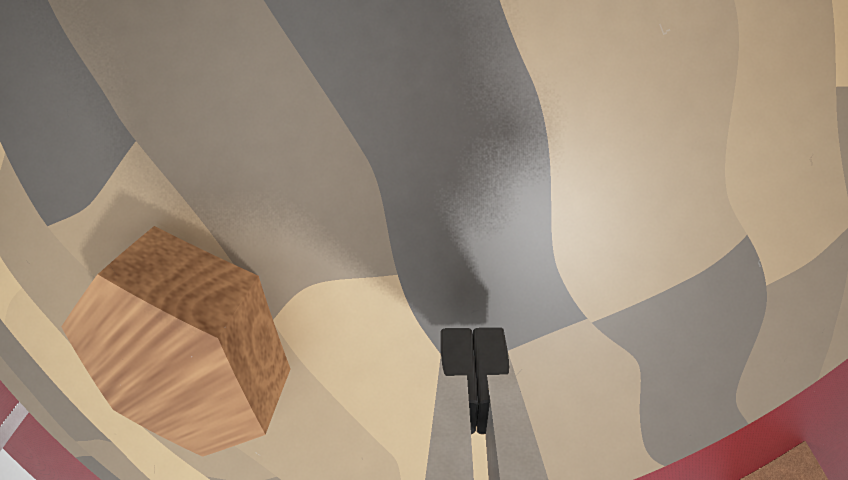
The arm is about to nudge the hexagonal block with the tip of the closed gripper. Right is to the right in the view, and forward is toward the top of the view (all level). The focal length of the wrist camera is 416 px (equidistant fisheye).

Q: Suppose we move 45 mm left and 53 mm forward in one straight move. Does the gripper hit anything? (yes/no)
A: no

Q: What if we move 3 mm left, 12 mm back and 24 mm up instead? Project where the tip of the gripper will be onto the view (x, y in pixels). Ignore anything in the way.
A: [461, 434]

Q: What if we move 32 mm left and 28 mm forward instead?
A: [355, 260]

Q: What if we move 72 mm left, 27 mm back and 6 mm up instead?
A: [254, 403]
